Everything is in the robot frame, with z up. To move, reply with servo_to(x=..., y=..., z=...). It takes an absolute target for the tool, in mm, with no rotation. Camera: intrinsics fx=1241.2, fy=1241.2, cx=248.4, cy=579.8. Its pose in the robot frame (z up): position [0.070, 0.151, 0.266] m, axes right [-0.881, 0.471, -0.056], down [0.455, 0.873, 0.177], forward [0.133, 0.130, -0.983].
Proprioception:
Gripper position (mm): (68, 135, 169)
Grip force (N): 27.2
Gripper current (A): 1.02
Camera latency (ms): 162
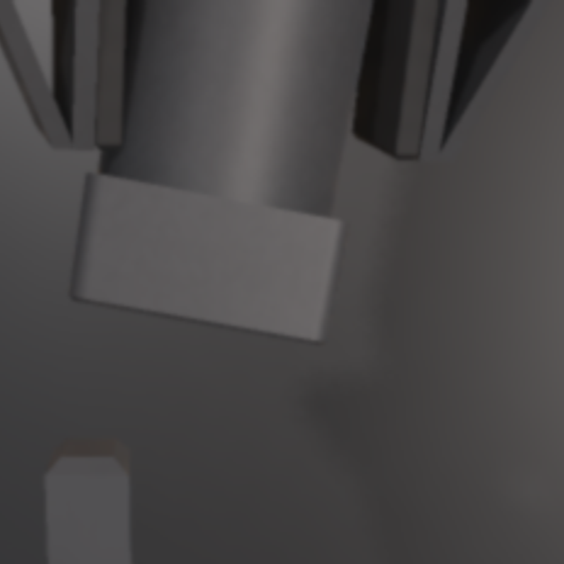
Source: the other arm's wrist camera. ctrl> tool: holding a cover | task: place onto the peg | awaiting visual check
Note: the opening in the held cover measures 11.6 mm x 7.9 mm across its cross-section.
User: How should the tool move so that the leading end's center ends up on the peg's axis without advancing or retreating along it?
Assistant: servo_to(x=76, y=129, z=158)
